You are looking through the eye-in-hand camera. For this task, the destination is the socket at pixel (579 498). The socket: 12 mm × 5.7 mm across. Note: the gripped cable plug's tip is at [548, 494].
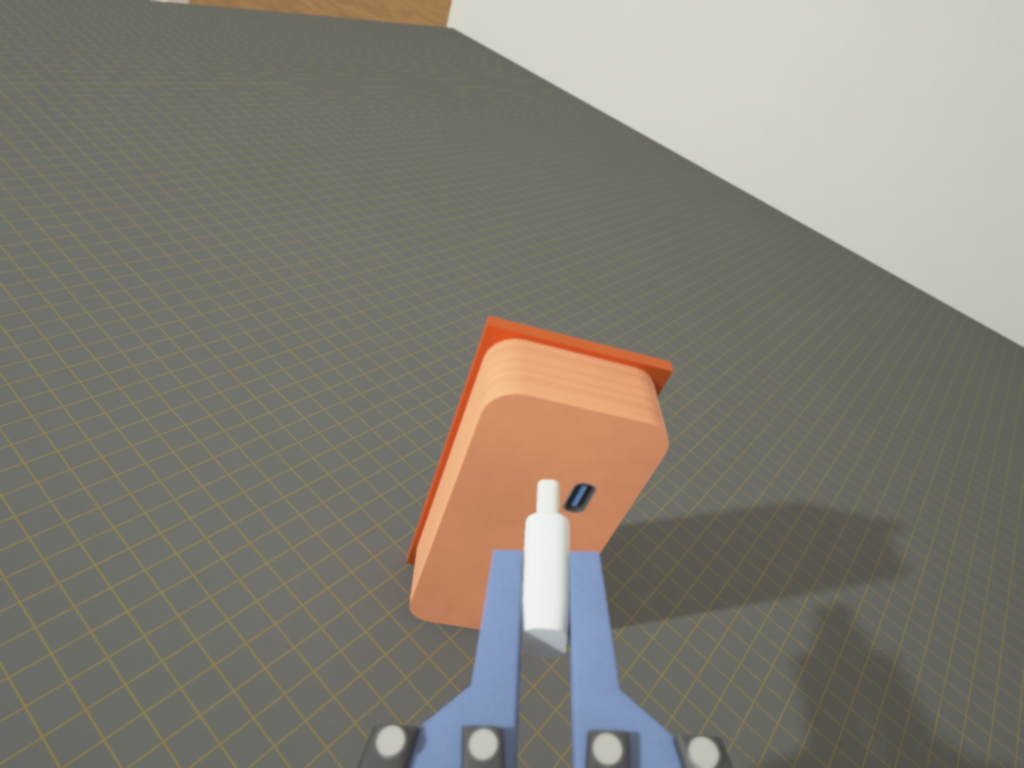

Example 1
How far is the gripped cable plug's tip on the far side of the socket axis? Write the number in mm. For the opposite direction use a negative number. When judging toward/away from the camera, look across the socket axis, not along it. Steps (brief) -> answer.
Tip at [548, 494], socket at [579, 498]
Gap along the axis ≈ 17.0 mm
Pushed straight in, it lands at [545, 443]
Its miss has a component of 57.1 px nearer to the camera
Scale that way ≈ 2.51 px/mm
Offset = 57.1 / 2.51 = 22.7 mm
=> -22.7
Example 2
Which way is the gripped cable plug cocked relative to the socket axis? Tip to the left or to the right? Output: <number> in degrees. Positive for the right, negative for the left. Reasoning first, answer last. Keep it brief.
Tip at [548, 494]
30 mm back along its center line: [545, 612]
If it were straight, that would be at [555, 609]
The difference has a component of 10.8 px to the left
At about 4.93 px/mm, that's 10.8 / 4.93 = 2.2 mm
Its rear end leans asin(2.2 / 30) = 4° that way, so its tip points to the right
=> 4
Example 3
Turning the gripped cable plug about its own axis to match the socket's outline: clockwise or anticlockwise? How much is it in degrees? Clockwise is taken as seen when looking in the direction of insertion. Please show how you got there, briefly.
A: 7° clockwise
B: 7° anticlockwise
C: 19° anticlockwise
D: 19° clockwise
Across its tip, its midline runs from [538, 493] to [559, 494]
Matched to the socket, that would run from [538, 491] to [558, 496]
So it's rolled about 19° anticlockwise
=> D
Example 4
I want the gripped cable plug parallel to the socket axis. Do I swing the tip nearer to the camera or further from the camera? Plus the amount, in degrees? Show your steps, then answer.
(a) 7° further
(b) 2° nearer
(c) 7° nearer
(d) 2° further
If it were straight, the gripped cable plug would be seen about 50° from end-on
It's seen about 52° from end-on
Its rear end leans 52 - 50 = 2° further from the camera, so its tip points nearer to the camera
=> d
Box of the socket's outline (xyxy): [564, 483, 594, 511]
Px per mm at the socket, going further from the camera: 2.3
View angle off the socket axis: 50°
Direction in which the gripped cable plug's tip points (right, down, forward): [0.07, -0.68, 0.73]
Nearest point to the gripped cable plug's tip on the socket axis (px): [584, 549]
